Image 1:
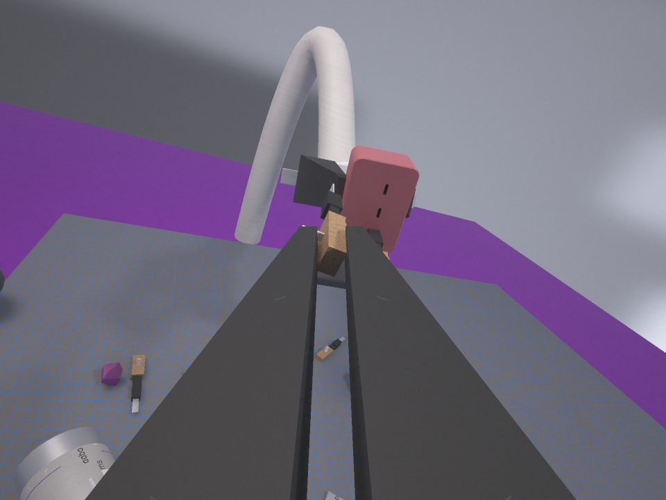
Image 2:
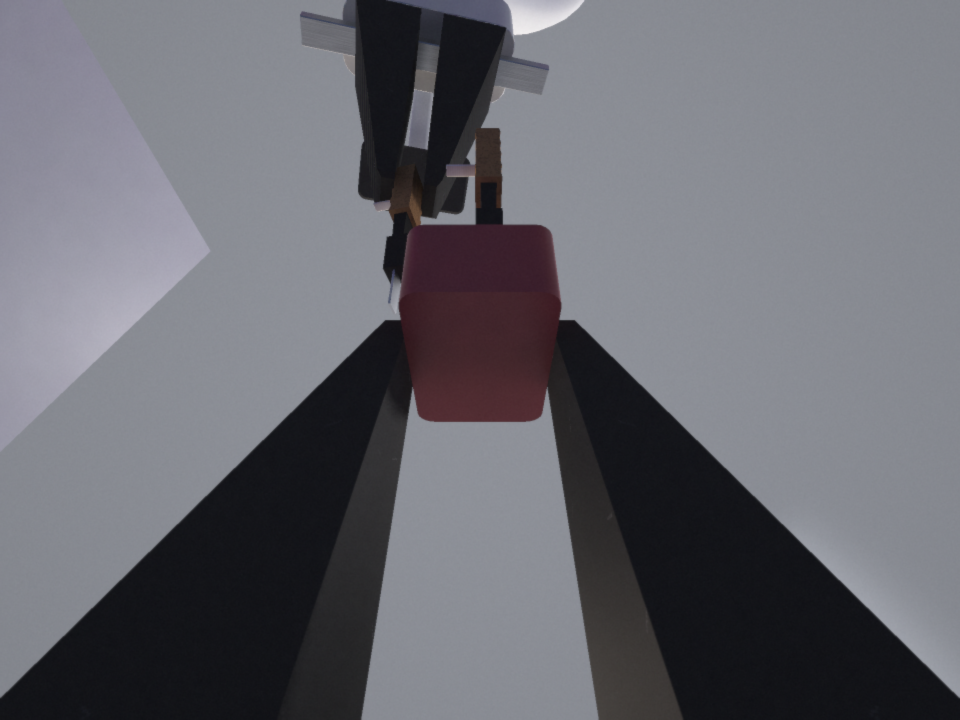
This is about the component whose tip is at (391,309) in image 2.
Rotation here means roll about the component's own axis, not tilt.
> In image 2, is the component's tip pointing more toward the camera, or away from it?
Toward
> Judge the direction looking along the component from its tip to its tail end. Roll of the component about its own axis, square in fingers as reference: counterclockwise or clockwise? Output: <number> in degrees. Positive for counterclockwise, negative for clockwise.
+24
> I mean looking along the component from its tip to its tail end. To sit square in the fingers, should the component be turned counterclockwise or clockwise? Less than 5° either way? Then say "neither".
Clockwise
